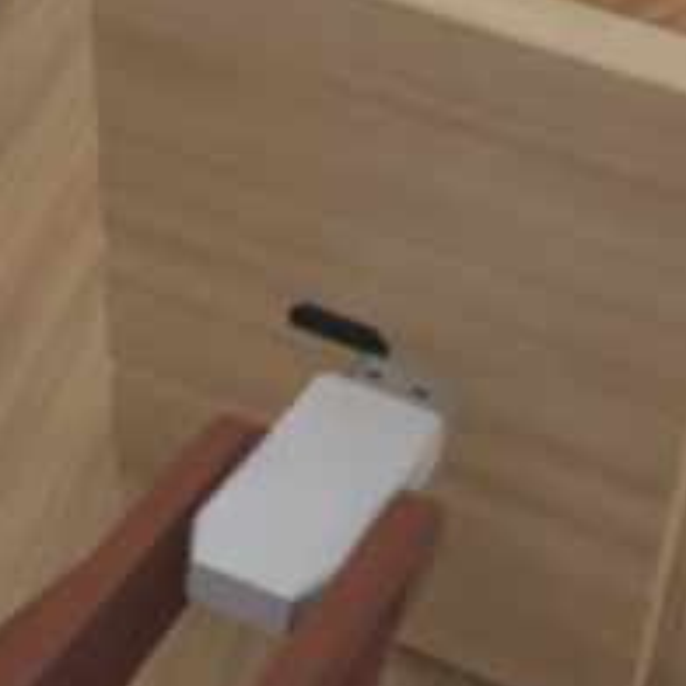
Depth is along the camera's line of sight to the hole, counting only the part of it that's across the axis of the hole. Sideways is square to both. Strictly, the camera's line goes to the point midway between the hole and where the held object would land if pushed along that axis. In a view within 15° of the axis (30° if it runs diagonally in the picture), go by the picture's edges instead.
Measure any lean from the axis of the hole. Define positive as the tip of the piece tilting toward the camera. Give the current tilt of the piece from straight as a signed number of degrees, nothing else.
-11

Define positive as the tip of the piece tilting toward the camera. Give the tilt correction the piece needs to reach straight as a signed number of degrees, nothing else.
11

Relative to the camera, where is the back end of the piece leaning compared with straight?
Toward the camera

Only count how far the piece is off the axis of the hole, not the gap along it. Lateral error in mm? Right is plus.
10.7 mm

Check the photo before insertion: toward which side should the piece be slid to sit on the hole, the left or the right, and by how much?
The left, 10.7 mm
